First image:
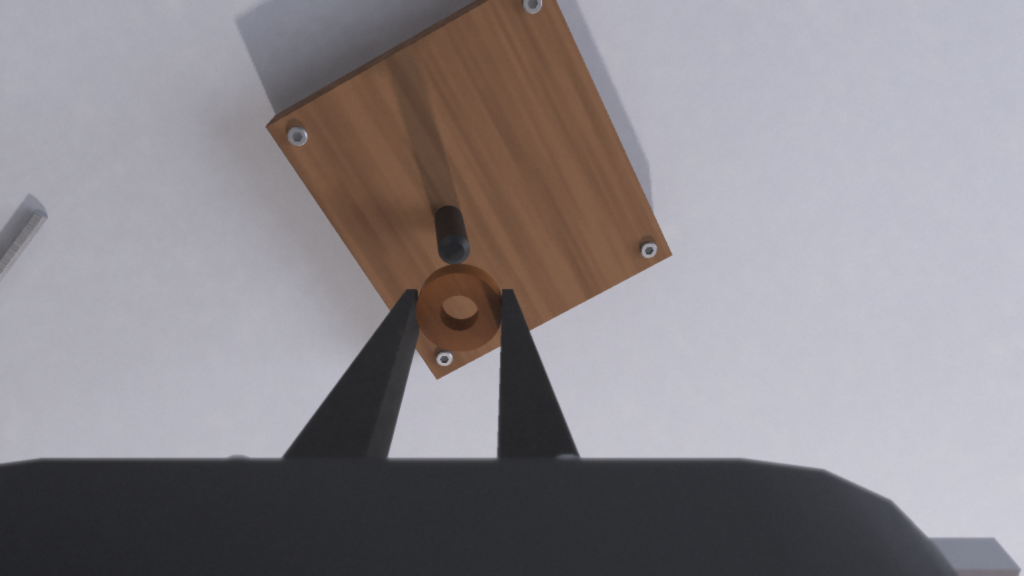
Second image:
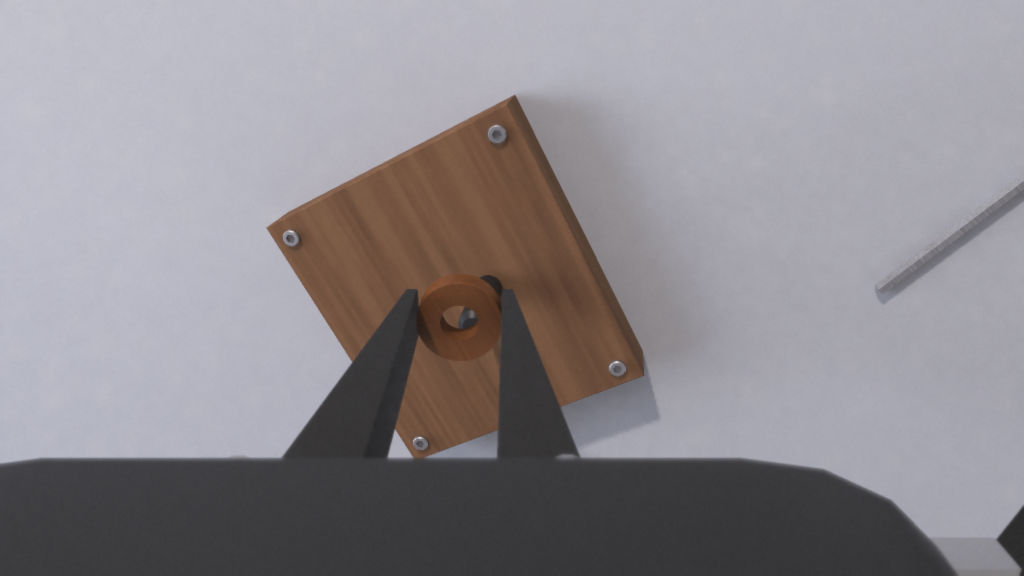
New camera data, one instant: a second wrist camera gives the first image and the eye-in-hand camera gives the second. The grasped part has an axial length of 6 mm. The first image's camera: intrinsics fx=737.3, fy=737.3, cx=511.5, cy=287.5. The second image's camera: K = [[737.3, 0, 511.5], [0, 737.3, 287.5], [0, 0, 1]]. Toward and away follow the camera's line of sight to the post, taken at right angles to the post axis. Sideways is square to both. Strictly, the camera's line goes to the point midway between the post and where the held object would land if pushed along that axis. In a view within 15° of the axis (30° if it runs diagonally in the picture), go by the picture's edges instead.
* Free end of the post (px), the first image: (454, 251)
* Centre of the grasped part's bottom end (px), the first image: (460, 302)
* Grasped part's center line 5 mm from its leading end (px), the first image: (459, 311)
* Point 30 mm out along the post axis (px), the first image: (464, 306)
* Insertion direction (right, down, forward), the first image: [-0.13, -0.39, 0.91]
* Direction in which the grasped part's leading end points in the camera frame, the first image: [0.00, -0.39, 0.92]
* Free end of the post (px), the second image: (472, 326)
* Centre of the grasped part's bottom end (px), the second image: (461, 311)
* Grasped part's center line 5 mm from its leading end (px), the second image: (459, 321)
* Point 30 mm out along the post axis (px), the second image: (444, 391)
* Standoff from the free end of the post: 10 mm
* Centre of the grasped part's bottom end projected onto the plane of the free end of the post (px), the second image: (469, 294)
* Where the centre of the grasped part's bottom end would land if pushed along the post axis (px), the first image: (457, 285)
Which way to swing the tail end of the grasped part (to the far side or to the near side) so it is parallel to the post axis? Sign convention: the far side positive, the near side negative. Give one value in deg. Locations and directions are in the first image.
1
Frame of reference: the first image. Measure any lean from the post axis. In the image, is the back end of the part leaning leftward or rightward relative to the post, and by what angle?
Leftward, 8°
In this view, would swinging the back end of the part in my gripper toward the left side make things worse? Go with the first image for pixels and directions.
Yes
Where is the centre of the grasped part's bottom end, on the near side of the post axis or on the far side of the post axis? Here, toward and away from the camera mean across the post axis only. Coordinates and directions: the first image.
Far side
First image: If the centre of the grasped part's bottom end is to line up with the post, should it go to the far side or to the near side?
Near side
